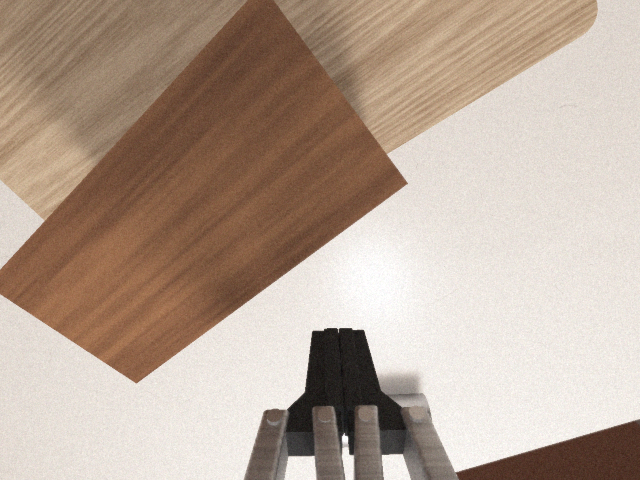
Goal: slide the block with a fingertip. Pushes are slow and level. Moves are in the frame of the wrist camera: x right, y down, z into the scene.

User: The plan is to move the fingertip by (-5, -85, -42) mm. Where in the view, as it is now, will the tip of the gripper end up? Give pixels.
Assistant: (329, 91)

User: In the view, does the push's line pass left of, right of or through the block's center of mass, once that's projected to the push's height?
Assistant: Right of it

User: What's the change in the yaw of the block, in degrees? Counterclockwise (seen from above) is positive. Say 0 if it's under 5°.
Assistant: 30
